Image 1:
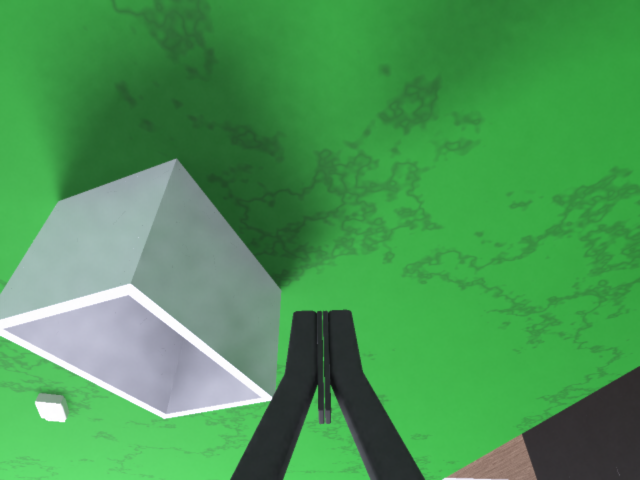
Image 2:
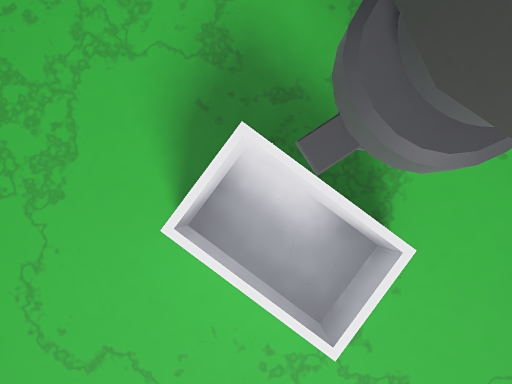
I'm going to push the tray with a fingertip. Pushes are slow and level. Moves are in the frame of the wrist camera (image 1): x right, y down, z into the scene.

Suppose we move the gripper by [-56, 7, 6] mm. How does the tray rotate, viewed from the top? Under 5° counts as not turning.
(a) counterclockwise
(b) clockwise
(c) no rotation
a

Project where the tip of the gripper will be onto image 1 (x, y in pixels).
[163, 335]

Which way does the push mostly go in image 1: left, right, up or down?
left

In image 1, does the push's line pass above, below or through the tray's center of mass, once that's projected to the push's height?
Above it

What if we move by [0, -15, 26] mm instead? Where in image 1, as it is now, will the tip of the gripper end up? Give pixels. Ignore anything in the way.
[322, 268]

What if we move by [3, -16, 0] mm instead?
[330, 272]

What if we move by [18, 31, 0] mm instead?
[374, 410]

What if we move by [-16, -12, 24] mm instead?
[282, 276]

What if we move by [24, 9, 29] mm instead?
[380, 328]

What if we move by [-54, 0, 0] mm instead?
[161, 319]

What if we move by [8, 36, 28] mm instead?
[342, 395]

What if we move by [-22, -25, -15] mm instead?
[250, 245]
